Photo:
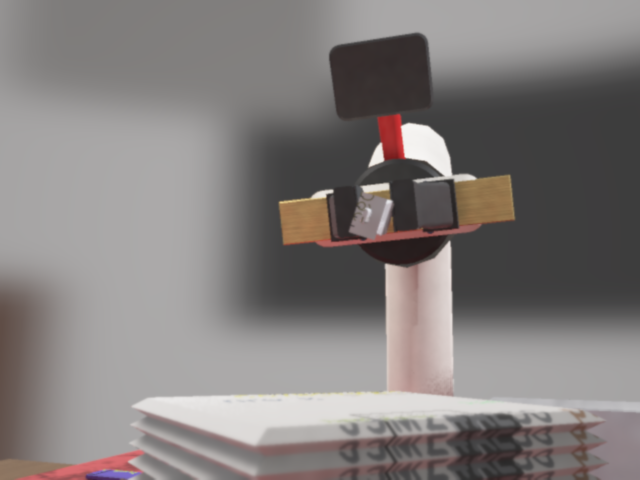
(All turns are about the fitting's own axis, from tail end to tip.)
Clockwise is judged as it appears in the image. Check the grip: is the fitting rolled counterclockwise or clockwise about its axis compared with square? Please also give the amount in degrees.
24° clockwise

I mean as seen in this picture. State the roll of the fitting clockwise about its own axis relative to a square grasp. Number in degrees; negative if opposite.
24
